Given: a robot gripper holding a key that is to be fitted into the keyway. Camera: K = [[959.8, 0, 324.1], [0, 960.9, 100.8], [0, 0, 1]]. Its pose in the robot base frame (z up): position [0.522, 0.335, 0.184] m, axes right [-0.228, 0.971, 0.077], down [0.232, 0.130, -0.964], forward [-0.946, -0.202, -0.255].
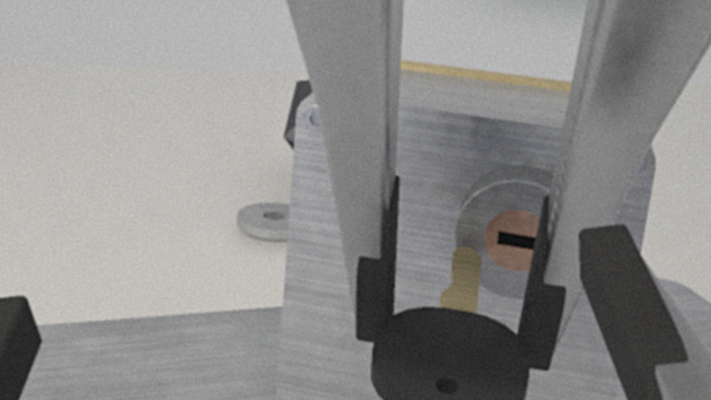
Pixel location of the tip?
x=463, y=252
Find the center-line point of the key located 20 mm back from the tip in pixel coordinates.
x=456, y=306
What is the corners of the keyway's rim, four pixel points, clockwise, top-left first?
x=498, y=230, x=537, y=237, x=535, y=250, x=496, y=244
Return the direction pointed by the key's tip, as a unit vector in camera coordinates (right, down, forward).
[0.20, -0.39, 0.90]
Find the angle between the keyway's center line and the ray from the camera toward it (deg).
22
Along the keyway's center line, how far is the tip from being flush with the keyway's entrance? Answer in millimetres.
1.8 mm
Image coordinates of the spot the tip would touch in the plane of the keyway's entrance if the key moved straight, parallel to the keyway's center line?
x=464, y=248
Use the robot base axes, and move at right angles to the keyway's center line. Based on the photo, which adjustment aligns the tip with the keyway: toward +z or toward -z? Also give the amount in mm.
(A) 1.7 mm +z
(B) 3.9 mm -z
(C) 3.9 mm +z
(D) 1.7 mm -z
C
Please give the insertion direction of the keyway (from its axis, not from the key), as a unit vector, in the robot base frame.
[-1.00, 0.03, 0.00]
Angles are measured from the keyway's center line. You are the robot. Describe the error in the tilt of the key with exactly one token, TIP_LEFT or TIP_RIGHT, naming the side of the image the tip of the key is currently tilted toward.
TIP_LEFT
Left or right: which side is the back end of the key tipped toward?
Right
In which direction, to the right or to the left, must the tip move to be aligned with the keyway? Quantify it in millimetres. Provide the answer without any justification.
10.1 mm right
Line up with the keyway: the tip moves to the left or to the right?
right
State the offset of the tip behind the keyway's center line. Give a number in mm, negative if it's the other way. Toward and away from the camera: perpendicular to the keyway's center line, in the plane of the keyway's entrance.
5.0
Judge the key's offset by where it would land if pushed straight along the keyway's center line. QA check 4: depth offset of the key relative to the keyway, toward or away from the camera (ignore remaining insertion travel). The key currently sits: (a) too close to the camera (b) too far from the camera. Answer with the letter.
b
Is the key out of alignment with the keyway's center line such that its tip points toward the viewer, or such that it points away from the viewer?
toward
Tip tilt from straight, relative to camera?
9° toward the camera.
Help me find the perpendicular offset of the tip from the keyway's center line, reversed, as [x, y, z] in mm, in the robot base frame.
[0.3, 10.6, 3.9]
